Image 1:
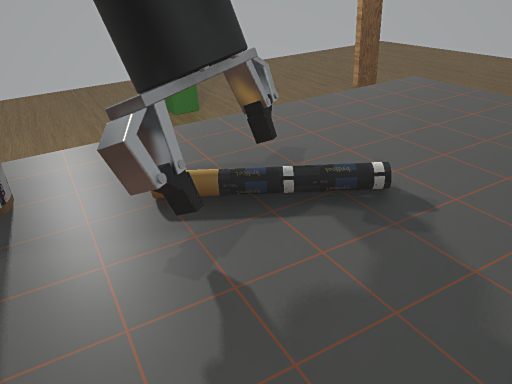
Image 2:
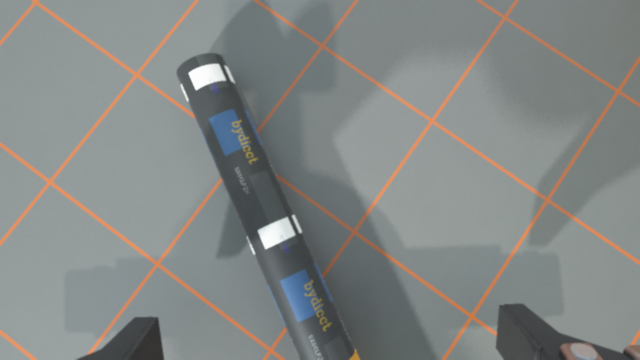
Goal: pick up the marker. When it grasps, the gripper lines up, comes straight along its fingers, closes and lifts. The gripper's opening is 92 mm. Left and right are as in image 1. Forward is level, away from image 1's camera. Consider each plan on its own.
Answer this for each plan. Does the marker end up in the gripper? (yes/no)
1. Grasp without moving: no
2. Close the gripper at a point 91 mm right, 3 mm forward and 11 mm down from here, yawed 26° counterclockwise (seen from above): yes
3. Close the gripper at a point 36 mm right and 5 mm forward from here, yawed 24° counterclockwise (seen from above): no
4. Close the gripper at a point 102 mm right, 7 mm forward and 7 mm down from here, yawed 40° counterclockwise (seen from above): no
